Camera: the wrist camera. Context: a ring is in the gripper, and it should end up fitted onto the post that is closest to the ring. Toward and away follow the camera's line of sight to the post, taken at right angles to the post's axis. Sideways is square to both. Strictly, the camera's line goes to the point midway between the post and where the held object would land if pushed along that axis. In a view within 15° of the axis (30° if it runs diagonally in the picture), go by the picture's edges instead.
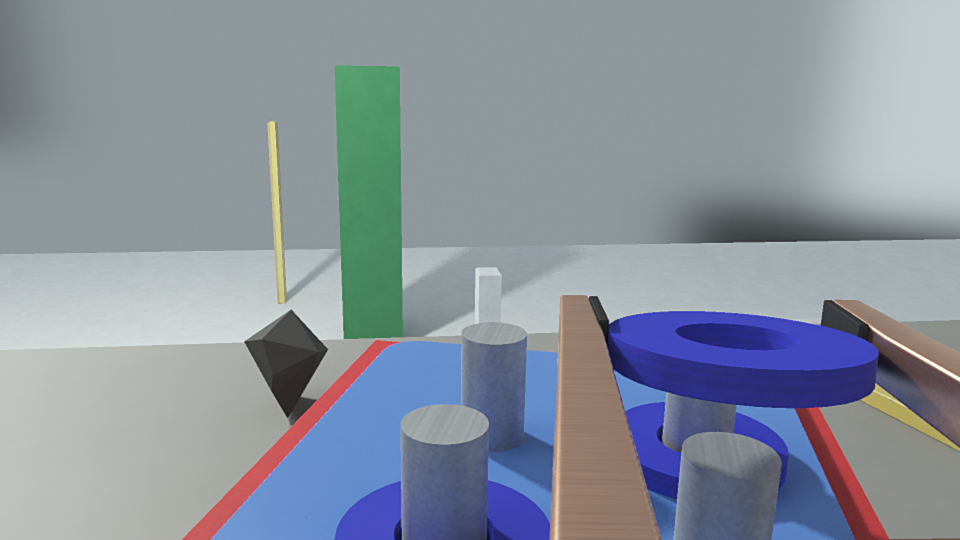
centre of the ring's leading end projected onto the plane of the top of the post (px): [724, 456]
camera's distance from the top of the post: 15.1 cm
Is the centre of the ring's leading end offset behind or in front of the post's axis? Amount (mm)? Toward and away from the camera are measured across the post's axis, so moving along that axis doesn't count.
1 mm in front
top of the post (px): [730, 453]
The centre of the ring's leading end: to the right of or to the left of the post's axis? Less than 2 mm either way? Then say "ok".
ok
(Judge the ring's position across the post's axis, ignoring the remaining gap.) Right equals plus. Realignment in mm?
1 mm
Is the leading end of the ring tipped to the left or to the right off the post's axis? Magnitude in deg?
2° right
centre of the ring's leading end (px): [733, 368]
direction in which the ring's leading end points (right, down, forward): [-0.03, 0.99, 0.14]
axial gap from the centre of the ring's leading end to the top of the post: 17 mm
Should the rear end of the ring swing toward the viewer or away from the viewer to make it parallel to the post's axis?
toward
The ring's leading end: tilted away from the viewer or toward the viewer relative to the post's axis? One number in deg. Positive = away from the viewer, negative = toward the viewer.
-7
